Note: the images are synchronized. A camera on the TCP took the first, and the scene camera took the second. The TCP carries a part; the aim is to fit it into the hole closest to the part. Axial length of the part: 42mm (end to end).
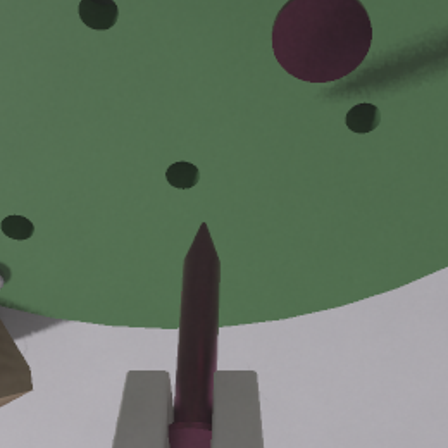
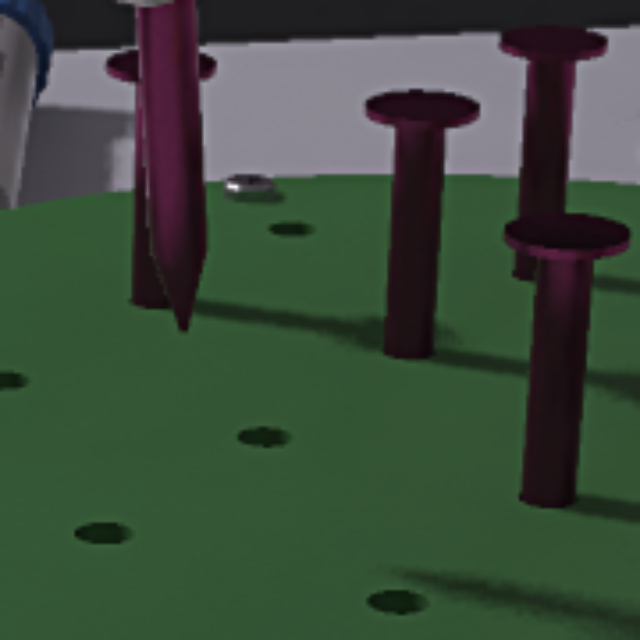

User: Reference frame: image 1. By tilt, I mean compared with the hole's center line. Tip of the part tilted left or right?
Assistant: Right

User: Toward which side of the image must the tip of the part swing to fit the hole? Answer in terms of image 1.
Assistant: Left

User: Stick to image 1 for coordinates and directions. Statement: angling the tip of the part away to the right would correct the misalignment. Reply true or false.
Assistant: false

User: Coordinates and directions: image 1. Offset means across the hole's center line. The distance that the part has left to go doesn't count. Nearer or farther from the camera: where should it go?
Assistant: farther

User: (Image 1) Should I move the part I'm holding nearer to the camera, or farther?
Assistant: I should move it farther.

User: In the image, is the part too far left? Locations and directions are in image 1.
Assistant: No

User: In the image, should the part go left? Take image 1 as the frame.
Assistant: Yes

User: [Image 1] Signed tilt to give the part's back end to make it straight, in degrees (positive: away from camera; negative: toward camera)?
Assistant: -4°

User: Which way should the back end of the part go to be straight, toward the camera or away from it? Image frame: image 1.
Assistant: Toward the camera, by 4°.

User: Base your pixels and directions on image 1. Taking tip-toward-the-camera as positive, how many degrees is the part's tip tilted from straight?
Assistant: 4 degrees
